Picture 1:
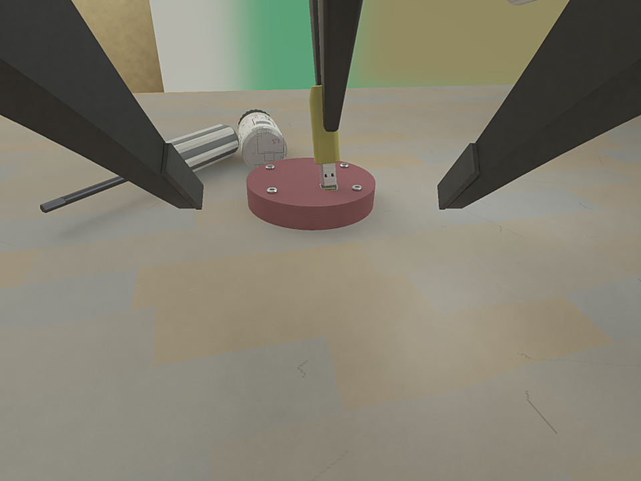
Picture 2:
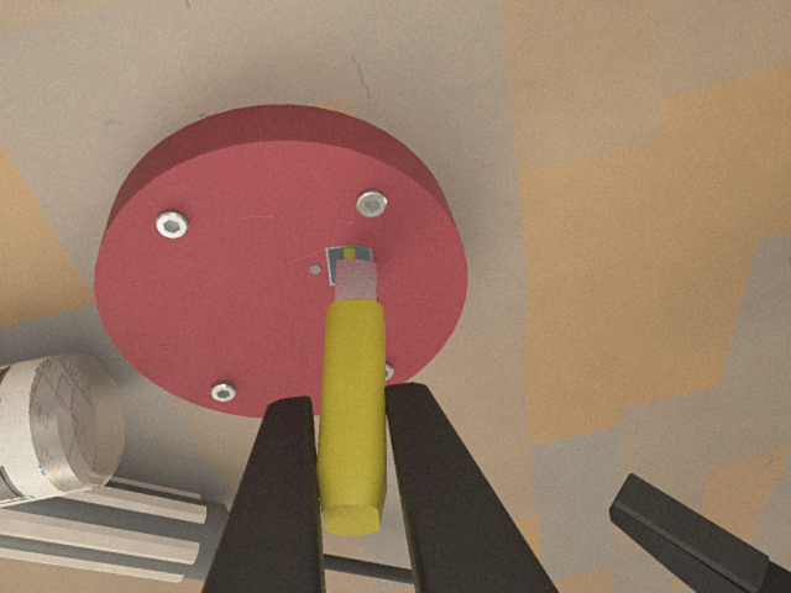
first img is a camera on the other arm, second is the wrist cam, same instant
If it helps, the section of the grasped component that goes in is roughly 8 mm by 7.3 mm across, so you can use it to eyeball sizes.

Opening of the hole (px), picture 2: (350, 264)
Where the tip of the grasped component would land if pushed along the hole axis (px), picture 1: (328, 187)
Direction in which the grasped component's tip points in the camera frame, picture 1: [0.08, 0.91, 0.41]
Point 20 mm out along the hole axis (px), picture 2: (361, 337)
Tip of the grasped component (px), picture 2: (357, 273)

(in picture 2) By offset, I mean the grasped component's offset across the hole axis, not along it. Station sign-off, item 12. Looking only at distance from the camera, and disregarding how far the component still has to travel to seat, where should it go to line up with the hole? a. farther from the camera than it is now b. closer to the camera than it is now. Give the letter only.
b
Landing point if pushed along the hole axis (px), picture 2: (356, 266)
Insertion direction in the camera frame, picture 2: [-0.14, -0.66, 0.74]
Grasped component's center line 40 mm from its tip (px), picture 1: (322, 105)

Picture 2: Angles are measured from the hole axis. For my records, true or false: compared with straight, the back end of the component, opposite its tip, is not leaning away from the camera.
False

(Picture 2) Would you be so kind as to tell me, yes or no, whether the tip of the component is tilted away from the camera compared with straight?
No

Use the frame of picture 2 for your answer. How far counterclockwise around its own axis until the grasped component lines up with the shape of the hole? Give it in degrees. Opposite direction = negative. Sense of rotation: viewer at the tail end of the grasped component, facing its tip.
0.0
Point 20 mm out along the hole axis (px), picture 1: (330, 150)

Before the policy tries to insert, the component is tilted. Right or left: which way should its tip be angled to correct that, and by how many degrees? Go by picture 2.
Left, 7.3 degrees

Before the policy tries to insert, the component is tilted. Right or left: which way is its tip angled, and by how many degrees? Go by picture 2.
Right, 7.3 degrees
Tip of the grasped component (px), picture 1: (328, 184)
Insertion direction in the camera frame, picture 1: [-0.03, 0.86, 0.51]
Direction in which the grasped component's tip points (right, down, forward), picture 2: [-0.02, -0.74, 0.68]
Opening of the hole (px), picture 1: (329, 187)
